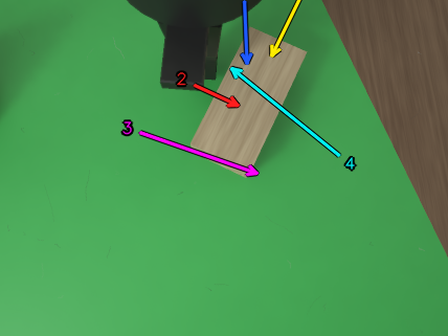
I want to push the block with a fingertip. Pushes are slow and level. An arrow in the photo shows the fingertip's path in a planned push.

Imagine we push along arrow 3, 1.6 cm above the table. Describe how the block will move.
It slides, and turns counterclockwise by about 45° (seen from above).
